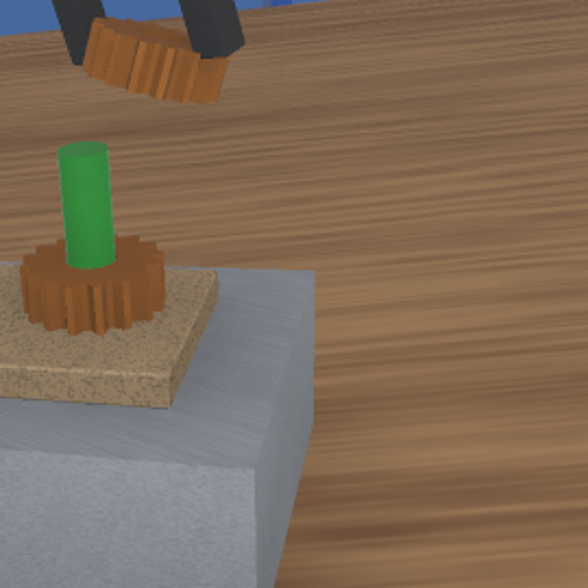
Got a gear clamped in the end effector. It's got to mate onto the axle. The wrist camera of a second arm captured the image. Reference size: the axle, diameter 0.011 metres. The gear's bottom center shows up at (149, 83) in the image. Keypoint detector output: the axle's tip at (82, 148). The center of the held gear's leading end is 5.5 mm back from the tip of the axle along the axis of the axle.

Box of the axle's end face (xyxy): [57, 141, 107, 156]
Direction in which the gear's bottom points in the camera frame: [-0.20, 0.89, 0.41]

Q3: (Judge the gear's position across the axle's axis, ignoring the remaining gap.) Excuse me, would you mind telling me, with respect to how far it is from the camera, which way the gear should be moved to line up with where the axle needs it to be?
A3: Nearer the camera
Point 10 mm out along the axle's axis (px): (78, 103)
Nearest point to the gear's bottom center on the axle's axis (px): (80, 124)

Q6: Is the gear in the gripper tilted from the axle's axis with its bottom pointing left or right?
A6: Left

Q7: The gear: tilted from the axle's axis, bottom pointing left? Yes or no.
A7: Yes

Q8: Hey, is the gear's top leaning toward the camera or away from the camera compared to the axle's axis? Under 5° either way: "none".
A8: none

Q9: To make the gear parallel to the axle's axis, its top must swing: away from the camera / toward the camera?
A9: Toward
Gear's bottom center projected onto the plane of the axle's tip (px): (150, 107)
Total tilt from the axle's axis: 18°
